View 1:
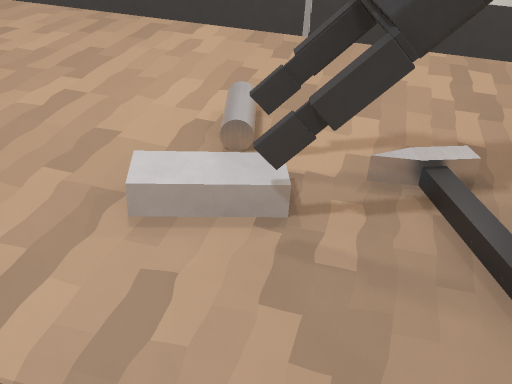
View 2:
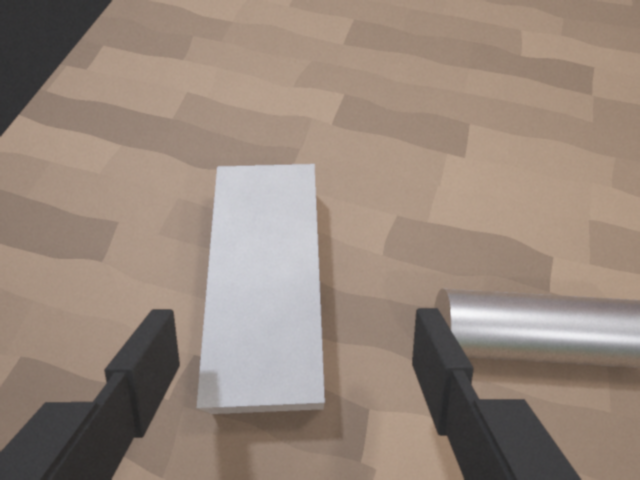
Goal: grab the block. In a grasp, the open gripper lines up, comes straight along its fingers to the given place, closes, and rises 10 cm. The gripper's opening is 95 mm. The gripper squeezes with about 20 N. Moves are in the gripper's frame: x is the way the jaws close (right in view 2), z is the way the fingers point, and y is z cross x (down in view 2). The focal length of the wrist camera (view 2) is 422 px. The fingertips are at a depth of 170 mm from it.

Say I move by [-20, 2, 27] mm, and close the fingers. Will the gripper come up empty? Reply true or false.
true

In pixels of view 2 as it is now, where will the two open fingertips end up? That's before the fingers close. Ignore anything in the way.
[153, 310] and [358, 310]

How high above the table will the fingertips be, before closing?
40 mm
